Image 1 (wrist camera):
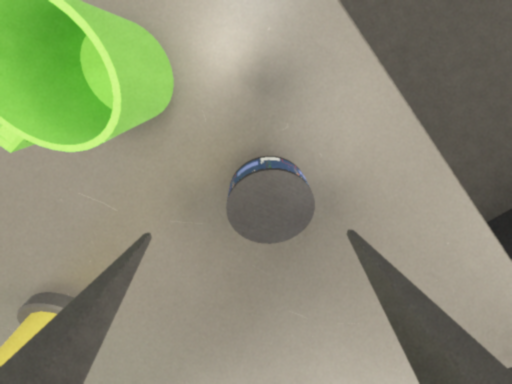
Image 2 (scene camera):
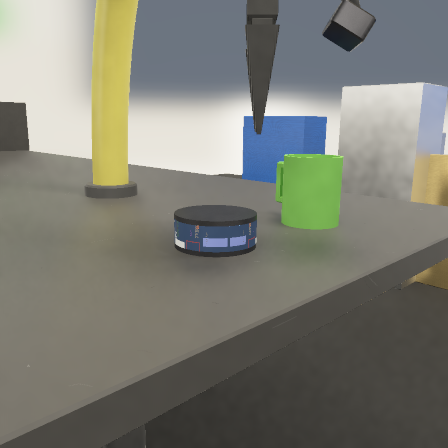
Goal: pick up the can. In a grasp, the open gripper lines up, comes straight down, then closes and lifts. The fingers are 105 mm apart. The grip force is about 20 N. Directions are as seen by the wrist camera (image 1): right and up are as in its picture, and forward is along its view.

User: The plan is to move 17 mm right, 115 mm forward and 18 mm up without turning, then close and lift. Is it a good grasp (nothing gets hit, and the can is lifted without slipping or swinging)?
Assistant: Yes.

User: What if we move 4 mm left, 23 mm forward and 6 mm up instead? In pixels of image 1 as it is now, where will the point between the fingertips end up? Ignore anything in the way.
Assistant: (245, 216)

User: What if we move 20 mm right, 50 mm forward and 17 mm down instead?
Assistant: (277, 243)

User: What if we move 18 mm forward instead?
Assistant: (251, 228)

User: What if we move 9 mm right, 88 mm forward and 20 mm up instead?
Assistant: (261, 195)
